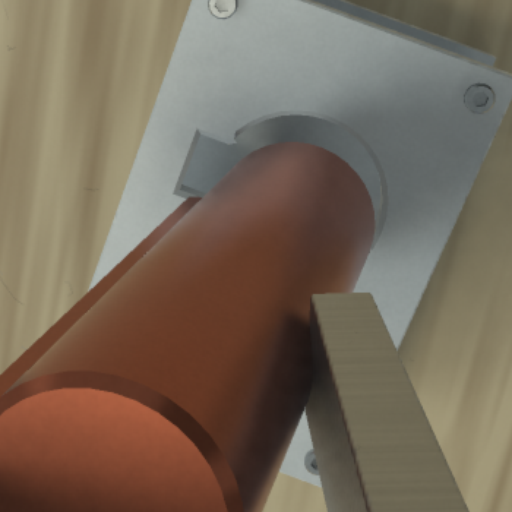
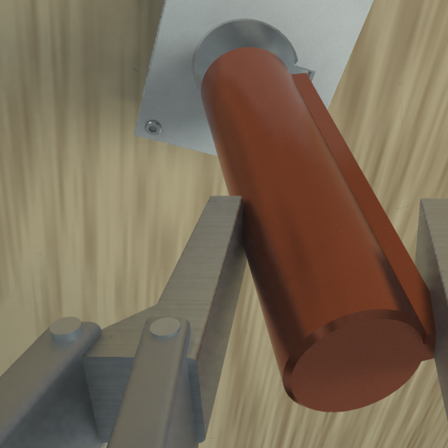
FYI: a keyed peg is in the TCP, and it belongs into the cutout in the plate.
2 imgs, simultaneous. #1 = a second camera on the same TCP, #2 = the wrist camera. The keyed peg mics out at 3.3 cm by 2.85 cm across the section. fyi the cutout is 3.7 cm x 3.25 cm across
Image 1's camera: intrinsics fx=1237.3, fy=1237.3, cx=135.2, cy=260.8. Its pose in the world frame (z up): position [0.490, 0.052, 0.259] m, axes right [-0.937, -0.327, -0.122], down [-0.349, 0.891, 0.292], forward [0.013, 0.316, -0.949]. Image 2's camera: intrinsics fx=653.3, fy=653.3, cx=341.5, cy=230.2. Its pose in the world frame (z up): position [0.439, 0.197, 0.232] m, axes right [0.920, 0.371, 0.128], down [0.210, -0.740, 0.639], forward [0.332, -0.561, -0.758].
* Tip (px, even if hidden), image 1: (294, 219)
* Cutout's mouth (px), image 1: (294, 201)
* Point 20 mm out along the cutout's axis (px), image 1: (294, 230)
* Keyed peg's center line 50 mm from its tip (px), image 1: (233, 309)
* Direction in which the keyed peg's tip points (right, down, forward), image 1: [0.29, -0.28, 0.92]
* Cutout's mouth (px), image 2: (246, 70)
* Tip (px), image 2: (246, 89)
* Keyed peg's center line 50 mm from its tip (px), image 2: (283, 180)
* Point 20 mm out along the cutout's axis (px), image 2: (247, 100)
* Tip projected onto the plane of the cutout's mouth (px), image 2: (246, 70)
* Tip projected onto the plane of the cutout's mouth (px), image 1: (294, 201)
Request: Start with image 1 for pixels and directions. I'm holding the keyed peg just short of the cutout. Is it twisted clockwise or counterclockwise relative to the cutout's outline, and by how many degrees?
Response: Counterclockwise, 21 degrees.
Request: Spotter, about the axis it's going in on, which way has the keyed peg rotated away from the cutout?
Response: Counterclockwise
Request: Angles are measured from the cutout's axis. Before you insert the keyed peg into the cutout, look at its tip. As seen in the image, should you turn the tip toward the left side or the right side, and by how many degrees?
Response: The left side, 10 degrees
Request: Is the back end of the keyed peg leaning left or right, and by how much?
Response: Left, 10°
